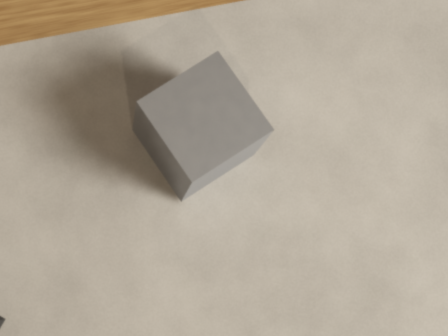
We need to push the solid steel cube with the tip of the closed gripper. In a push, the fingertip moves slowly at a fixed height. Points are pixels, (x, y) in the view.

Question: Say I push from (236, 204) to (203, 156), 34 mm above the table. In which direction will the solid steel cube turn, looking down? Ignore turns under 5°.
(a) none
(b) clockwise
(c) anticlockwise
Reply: b
